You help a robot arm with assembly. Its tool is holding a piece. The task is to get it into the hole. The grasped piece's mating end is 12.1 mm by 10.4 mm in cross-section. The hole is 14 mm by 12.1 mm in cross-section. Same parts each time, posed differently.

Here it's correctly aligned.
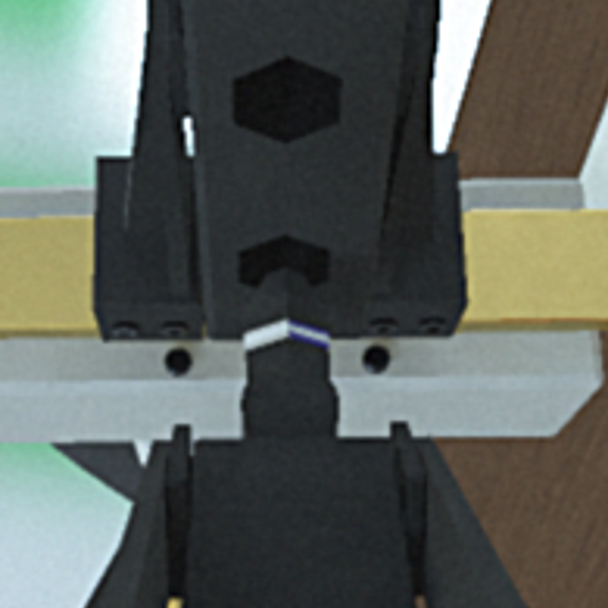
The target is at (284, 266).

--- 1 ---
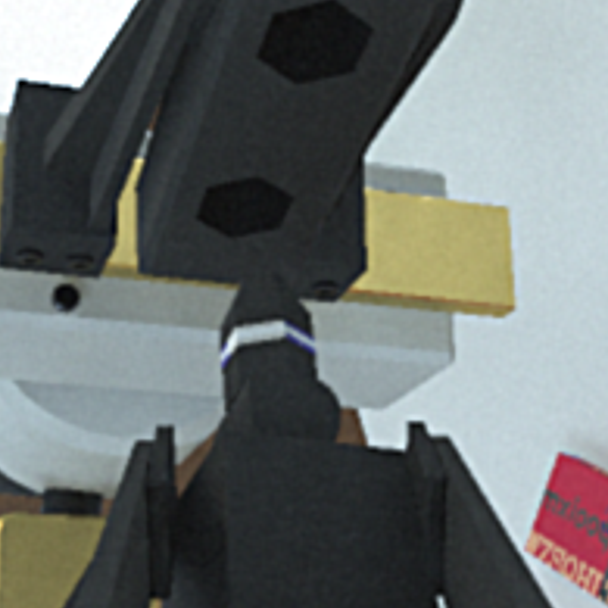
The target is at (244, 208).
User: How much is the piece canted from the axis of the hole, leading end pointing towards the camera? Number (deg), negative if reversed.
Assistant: 0
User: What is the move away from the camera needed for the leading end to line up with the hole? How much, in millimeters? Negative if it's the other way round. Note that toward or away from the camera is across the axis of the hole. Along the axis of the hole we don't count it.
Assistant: 0
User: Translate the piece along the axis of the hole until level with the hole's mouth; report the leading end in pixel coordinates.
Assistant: (255, 209)

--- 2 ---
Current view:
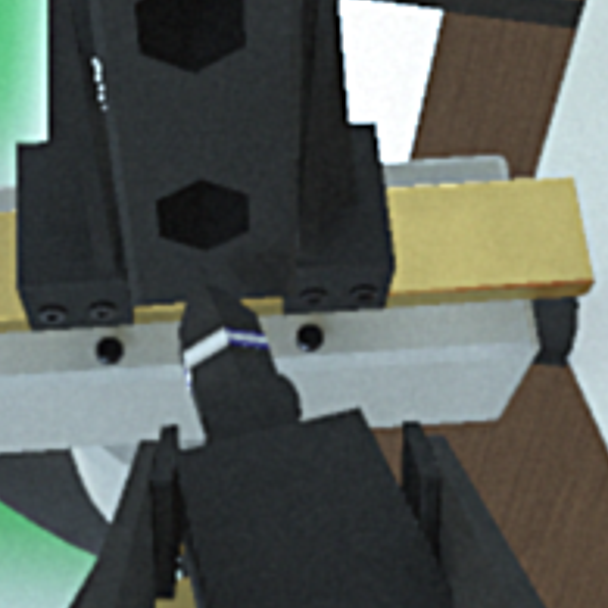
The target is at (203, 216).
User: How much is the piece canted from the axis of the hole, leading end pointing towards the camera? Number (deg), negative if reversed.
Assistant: 0
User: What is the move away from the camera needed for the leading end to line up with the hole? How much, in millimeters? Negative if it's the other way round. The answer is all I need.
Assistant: -8
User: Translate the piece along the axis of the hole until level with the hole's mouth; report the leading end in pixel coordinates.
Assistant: (202, 257)

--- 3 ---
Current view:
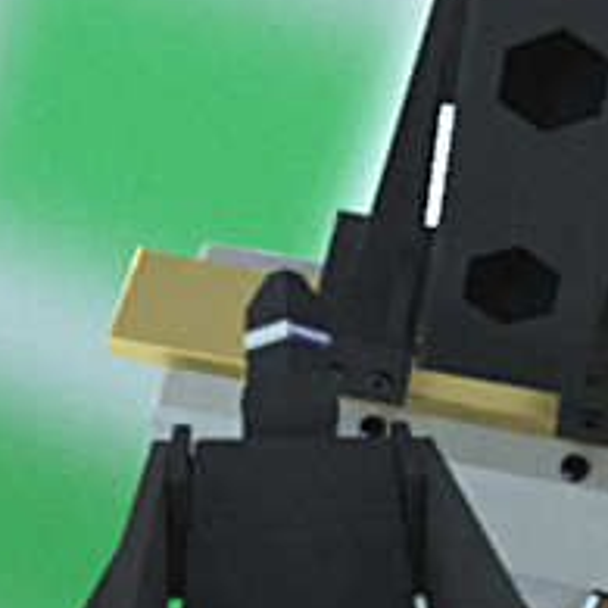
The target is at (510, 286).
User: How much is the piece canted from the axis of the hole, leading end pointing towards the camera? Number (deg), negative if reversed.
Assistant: 13
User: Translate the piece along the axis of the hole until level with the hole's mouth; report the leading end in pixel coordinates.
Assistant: (297, 243)
